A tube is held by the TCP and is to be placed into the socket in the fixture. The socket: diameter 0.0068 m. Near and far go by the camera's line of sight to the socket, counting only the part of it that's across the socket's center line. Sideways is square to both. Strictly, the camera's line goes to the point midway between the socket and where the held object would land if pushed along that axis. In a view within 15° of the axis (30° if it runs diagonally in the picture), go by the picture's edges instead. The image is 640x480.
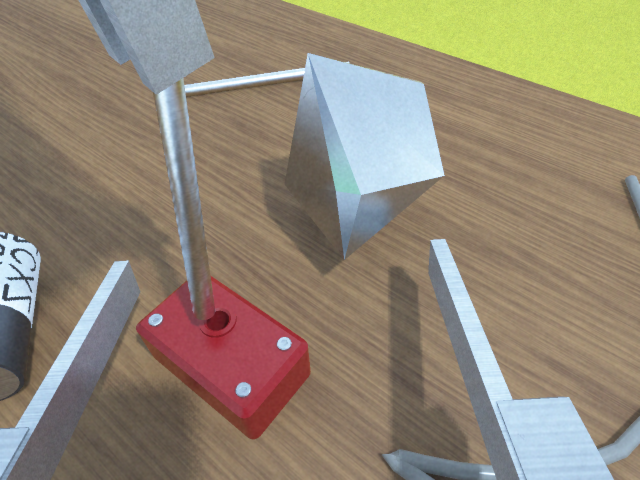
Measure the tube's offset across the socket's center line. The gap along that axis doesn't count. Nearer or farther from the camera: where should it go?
farther
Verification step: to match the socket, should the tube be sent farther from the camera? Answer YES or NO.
YES
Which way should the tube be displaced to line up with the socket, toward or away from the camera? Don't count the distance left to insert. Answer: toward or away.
away
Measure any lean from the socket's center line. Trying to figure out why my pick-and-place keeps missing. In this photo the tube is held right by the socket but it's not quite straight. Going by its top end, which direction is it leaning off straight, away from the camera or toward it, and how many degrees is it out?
Away from the camera, 7°
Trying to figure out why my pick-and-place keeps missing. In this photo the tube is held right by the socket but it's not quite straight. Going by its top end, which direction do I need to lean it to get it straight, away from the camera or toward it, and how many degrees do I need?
Toward the camera, 7°
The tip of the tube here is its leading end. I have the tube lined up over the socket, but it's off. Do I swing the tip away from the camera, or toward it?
Away from the camera.
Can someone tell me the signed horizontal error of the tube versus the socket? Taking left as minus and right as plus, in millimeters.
-2.6 mm
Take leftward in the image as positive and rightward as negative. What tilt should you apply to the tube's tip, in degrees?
-9°
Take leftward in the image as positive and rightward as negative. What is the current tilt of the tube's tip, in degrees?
9°
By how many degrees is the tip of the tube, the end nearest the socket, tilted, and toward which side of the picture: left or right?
9° to the left
